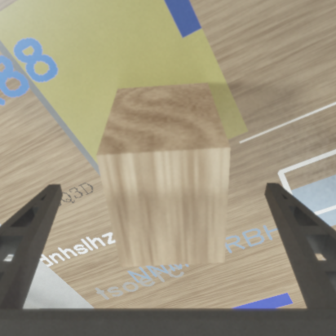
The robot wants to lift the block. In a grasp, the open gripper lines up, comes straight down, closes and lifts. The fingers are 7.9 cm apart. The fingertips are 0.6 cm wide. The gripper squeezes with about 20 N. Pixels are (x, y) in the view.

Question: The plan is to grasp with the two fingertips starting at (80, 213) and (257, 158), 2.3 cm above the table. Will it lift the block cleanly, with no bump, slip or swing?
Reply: Yes.
